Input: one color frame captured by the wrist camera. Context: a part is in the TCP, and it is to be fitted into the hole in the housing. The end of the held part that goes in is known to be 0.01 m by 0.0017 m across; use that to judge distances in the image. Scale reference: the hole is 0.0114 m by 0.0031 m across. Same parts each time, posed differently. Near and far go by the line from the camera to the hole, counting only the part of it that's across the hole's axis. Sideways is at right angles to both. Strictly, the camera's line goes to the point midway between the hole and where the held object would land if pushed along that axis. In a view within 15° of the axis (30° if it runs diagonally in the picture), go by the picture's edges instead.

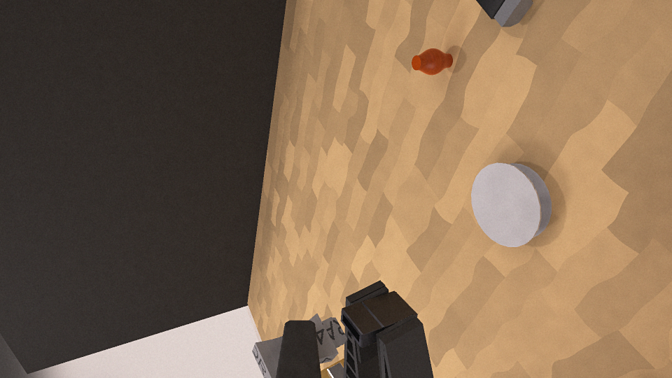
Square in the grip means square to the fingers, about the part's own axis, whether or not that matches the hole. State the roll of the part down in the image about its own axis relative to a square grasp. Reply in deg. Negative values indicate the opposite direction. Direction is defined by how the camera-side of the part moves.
29

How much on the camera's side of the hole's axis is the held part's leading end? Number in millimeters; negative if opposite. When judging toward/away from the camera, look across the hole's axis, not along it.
-4.1

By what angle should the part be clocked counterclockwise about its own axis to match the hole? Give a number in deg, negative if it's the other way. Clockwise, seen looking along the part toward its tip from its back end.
29

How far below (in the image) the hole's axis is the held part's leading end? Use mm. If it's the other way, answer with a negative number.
-0.8

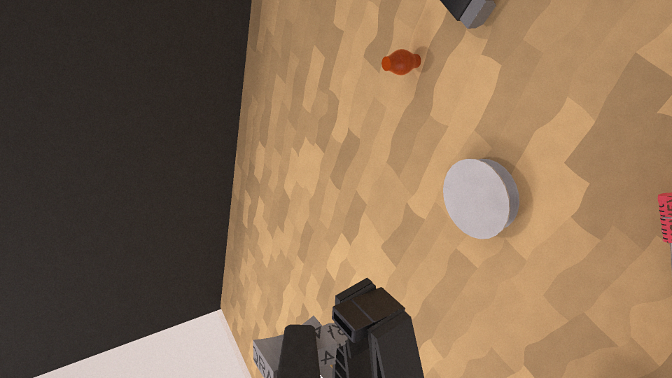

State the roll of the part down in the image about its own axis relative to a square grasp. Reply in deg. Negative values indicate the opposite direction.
0

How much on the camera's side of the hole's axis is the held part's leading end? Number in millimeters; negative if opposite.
1.0

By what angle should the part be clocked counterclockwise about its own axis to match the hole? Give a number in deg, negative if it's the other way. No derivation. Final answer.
0

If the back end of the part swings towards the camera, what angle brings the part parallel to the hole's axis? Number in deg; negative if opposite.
0

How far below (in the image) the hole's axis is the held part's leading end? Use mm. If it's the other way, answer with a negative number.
2.0

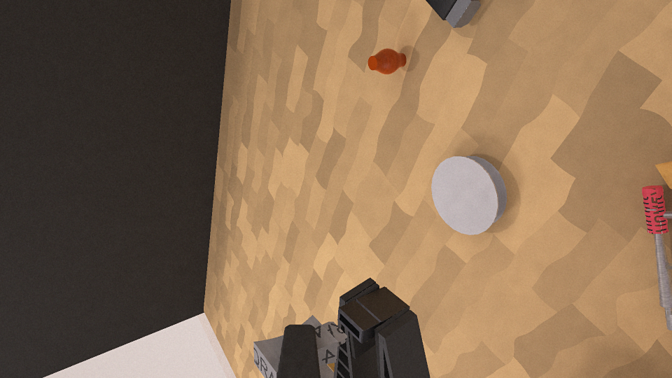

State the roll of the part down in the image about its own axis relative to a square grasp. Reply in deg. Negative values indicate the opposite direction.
0

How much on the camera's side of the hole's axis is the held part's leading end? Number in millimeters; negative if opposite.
0.0

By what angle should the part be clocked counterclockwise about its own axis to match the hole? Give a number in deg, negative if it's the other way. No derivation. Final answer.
0

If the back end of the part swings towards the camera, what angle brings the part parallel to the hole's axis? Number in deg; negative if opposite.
0

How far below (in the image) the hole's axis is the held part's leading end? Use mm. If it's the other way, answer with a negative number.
0.0

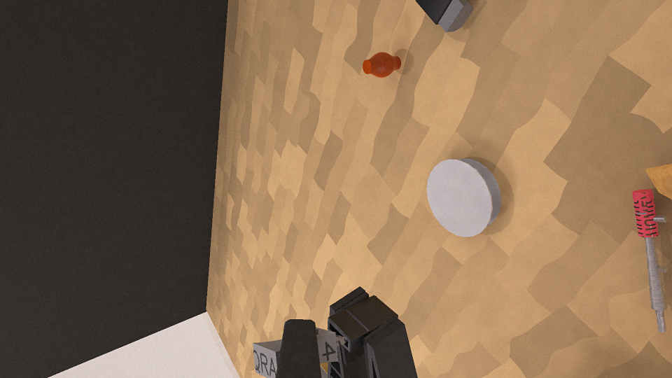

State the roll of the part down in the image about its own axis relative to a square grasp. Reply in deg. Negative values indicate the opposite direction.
-28

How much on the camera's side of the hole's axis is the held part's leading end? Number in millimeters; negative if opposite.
3.9

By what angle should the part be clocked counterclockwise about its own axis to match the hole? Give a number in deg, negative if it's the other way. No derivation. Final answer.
-28

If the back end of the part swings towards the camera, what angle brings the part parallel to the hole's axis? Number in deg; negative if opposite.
-8

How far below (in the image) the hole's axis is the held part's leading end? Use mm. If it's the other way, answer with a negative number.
0.9

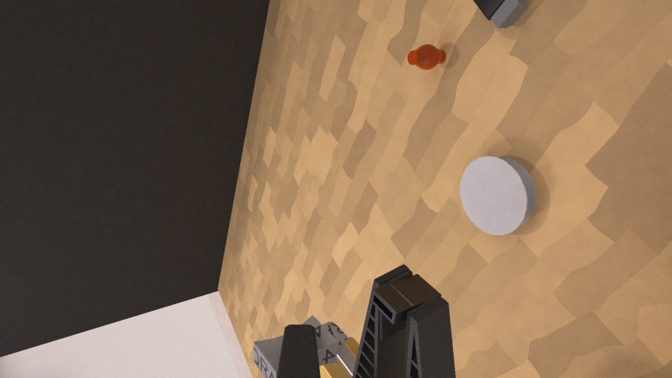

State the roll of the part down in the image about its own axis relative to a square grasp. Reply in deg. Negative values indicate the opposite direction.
0

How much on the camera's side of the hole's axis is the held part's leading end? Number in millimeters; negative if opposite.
-1.4

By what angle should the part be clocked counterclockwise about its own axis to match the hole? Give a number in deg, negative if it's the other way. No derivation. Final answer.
-3

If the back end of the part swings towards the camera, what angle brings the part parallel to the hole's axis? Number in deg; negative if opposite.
-1

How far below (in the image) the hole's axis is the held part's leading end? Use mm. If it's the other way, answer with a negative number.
2.2
